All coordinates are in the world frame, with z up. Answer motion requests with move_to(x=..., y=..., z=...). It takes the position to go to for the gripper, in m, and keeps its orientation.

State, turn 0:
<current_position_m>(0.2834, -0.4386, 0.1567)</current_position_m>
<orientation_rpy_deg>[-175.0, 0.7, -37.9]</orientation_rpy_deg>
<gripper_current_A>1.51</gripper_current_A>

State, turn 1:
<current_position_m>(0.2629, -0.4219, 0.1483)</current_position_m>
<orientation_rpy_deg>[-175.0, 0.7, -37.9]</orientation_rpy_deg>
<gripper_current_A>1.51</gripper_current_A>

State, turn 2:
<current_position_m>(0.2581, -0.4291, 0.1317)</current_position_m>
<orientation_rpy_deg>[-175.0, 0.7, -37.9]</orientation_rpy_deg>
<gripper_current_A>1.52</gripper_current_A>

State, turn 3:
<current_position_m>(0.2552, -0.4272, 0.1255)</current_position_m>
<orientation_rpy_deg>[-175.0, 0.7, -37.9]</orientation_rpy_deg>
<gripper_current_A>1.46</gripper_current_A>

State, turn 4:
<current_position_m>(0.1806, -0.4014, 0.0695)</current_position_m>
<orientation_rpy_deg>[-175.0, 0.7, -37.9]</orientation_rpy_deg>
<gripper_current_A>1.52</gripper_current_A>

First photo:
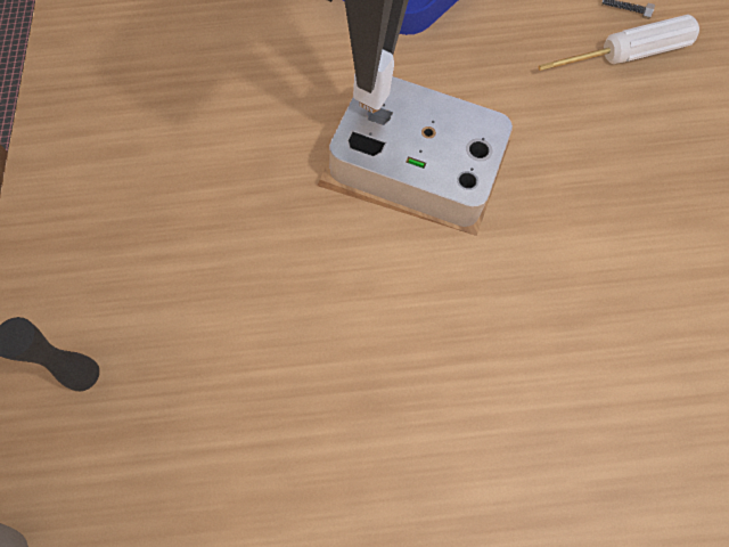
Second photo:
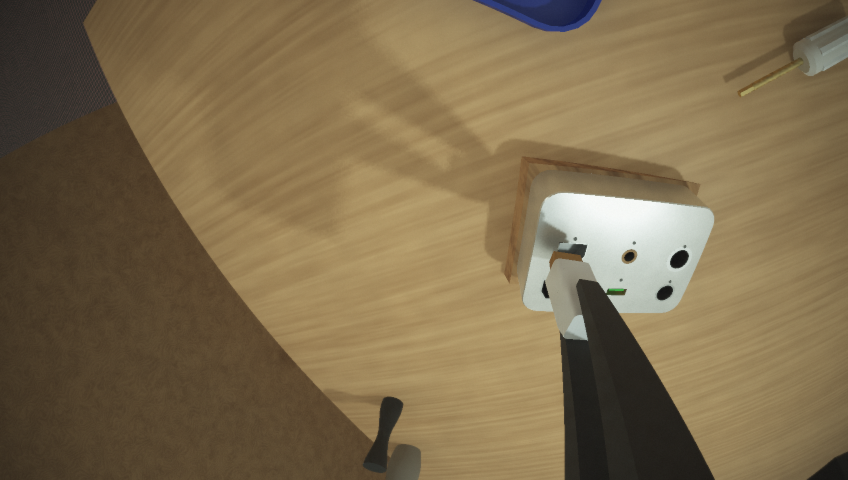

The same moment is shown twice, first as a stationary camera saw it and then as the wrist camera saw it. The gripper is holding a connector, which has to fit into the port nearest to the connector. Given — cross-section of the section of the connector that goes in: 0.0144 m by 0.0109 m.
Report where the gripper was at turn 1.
(0.2629, -0.4219, 0.1483)
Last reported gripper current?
1.52 A
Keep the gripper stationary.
move_to(x=0.1806, y=-0.4014, z=0.0695)
